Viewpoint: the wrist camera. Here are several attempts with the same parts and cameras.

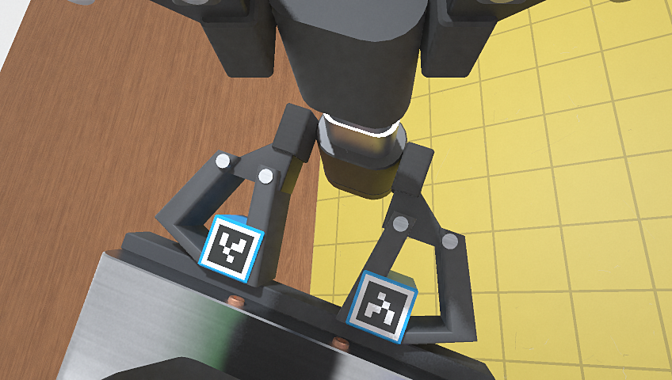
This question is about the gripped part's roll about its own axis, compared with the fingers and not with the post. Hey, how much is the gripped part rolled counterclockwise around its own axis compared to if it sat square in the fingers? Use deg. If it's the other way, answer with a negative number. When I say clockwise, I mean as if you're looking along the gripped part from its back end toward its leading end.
-22

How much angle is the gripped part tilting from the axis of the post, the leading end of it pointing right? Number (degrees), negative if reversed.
+2

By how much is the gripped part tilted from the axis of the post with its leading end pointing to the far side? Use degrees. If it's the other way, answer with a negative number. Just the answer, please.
0

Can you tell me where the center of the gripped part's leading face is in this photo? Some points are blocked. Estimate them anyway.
(354, 89)

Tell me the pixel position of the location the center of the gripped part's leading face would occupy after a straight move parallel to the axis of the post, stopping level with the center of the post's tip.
(355, 128)

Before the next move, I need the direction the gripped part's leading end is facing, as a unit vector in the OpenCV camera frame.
[0.09, 0.28, 0.96]

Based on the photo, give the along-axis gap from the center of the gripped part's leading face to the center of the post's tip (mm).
23

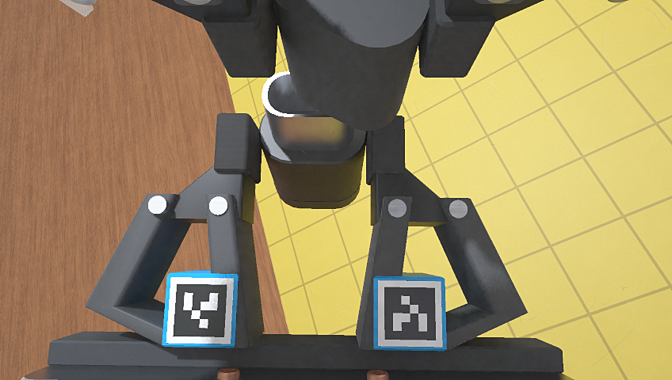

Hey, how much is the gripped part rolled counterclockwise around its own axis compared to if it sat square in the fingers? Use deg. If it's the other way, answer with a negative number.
-28

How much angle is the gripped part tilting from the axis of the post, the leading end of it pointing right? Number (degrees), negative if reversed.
+2

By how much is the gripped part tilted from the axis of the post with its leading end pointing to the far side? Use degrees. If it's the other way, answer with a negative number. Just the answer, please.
+6

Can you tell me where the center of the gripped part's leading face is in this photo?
(346, 88)

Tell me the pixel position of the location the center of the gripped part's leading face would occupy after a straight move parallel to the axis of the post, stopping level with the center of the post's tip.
(346, 94)

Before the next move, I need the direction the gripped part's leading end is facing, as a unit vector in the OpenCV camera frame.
[0.02, 0.26, 0.96]

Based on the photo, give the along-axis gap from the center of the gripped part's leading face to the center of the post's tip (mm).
3

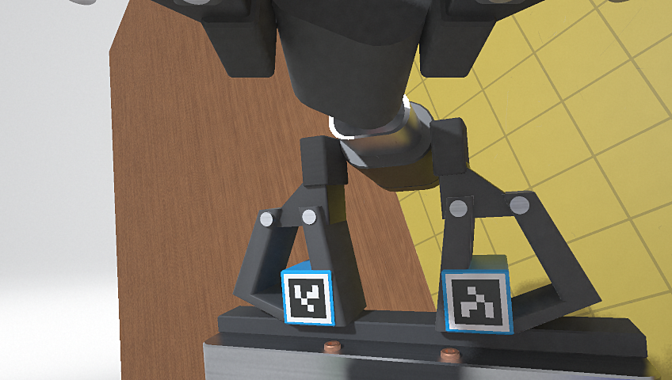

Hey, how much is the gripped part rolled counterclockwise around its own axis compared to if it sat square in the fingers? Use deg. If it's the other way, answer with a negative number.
-25

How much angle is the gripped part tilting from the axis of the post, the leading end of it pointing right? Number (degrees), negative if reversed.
-20

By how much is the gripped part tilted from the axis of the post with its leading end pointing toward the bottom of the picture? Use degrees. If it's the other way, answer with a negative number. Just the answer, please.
+3

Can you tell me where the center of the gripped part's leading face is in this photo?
(346, 88)

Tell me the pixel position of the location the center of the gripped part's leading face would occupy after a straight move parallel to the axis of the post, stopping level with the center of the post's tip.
(367, 113)

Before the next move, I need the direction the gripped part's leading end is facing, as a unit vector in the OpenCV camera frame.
[0.02, 0.26, 0.96]

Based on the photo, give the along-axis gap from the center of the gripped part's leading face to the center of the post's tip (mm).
17

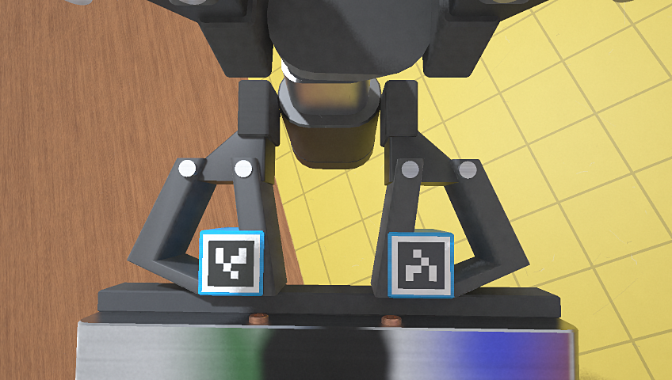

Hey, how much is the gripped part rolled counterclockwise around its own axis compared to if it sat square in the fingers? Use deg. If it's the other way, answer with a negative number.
-1

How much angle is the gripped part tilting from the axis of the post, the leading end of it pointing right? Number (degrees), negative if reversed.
-4

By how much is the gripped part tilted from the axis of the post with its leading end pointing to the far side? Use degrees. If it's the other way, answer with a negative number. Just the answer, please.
+28

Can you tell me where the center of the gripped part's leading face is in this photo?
(336, 44)

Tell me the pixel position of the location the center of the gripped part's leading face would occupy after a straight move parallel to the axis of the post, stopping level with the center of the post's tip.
(336, 60)

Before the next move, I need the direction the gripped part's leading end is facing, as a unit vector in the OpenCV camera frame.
[-0.08, -0.22, 0.97]

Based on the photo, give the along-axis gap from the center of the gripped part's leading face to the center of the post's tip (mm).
7

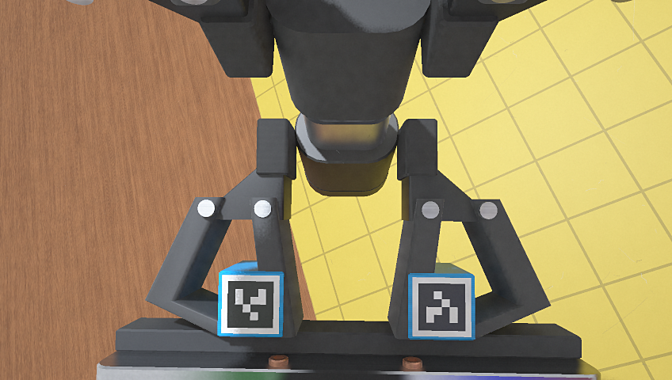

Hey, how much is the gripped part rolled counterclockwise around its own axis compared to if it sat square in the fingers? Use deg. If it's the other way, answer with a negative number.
0

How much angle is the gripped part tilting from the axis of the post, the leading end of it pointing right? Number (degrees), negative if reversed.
0

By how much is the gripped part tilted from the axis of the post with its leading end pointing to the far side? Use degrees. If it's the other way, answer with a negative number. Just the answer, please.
0

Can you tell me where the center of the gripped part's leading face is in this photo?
(347, 88)

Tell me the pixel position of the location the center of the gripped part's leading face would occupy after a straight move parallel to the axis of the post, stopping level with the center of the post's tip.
(346, 101)

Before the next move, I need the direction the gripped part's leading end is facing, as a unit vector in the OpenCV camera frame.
[0.02, 0.26, 0.96]

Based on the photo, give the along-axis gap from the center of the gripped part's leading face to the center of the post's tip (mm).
7
